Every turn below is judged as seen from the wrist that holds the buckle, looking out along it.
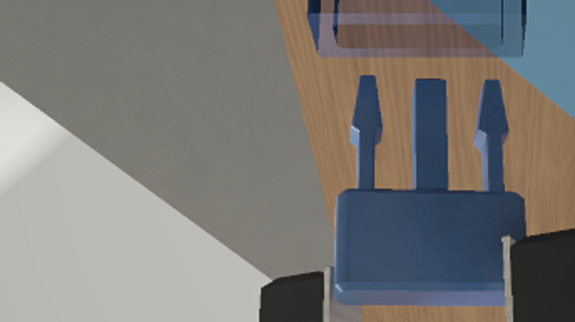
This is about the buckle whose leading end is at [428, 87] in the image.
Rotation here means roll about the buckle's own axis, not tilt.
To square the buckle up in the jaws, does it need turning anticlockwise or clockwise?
Anticlockwise
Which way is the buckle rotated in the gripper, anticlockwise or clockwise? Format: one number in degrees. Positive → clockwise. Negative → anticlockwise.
31
